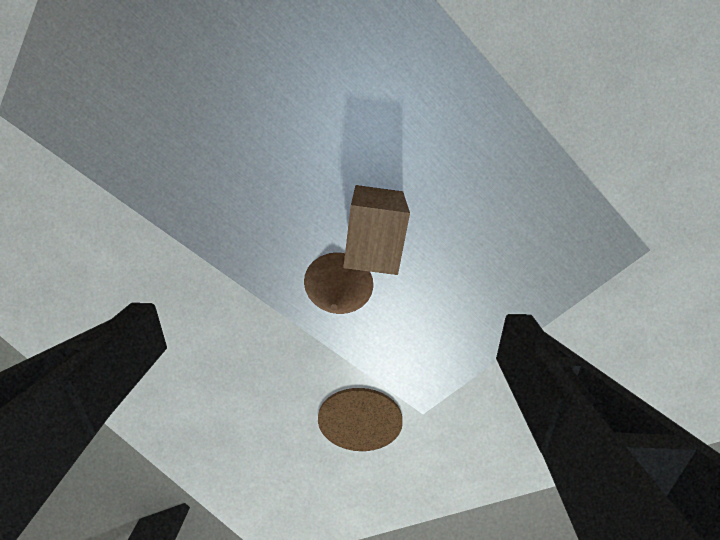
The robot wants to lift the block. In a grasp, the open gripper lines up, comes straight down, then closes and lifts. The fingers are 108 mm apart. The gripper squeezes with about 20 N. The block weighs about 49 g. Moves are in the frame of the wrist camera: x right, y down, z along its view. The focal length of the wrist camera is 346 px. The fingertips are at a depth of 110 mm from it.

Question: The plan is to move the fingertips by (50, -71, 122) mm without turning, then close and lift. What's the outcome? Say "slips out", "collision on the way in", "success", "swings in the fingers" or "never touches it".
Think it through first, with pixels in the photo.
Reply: Open fingertips: (338, 192) and (500, 195)
Their height above the table: 22 mm
Way in: clear.
The fingers overlap it by 33 mm from their tips.
They meet a corner or a slope.
That's too steep for friction to hold.
Answer: slips out

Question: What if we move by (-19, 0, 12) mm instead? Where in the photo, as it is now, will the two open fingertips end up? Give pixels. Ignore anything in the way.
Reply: (127, 322) and (431, 331)

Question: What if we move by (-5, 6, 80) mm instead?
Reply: (235, 314) and (430, 320)

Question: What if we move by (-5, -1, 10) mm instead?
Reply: (164, 318) and (474, 327)

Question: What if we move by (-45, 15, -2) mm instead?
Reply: (17, 374) and (357, 387)
